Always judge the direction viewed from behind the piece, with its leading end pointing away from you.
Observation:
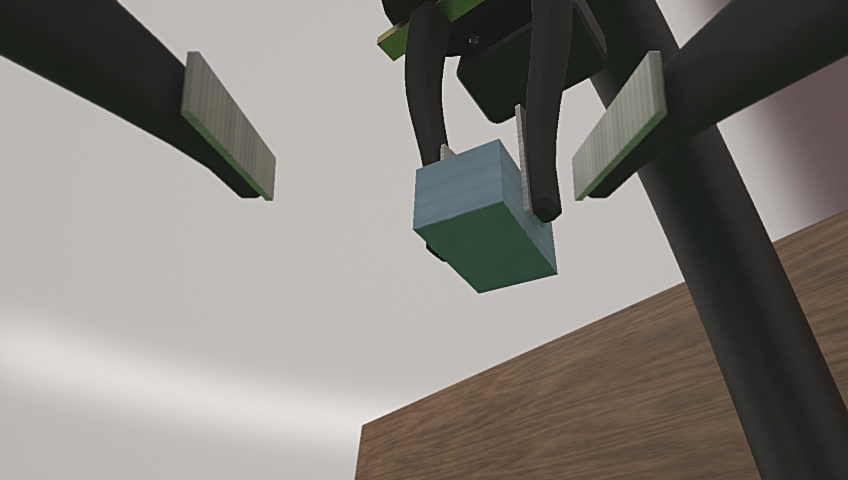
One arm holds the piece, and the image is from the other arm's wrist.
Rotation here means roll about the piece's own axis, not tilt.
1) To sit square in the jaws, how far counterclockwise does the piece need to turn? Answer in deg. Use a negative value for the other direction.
-8
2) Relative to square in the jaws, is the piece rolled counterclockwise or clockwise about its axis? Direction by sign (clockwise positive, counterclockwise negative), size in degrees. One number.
-8
